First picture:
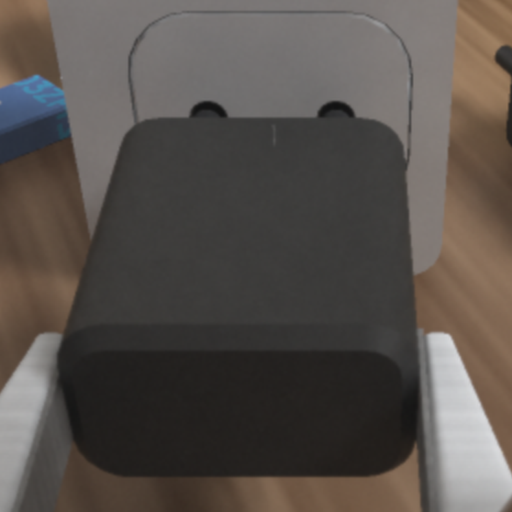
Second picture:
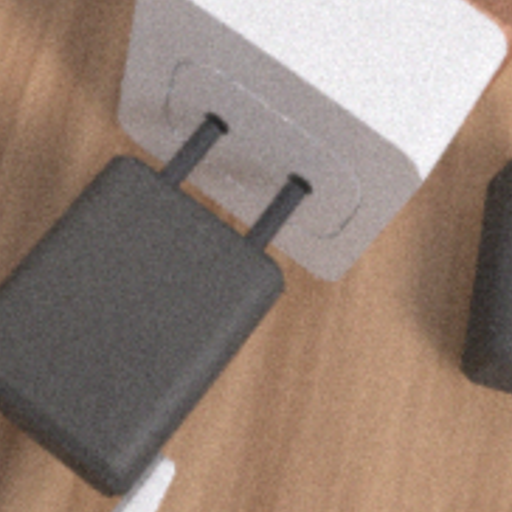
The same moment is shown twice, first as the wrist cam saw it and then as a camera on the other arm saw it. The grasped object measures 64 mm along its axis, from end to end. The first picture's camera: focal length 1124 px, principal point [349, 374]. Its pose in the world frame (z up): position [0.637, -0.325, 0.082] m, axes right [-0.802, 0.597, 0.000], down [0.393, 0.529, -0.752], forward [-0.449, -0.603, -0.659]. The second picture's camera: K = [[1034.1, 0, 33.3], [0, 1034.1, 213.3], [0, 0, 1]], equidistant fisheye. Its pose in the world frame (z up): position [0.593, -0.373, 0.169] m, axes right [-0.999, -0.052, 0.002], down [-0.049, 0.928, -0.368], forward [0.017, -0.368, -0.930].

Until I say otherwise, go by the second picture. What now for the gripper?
It's lined up and straight, so slide it straight in.
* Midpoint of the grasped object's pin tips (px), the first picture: [272, 121]
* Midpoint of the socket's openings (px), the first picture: [272, 118]
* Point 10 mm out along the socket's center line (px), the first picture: [268, 152]
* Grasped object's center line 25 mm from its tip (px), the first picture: [262, 214]
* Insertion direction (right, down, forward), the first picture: [0.00, -0.66, 0.75]
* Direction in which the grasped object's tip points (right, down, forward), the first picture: [0.00, -0.66, 0.75]
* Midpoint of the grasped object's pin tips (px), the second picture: [254, 158]
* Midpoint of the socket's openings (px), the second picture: [258, 153]
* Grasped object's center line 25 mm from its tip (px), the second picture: [173, 258]
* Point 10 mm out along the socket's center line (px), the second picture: [227, 191]
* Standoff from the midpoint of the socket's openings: 1.4 mm
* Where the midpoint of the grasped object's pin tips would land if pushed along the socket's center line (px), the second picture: [258, 152]
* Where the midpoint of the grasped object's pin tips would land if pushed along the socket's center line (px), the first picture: [272, 116]
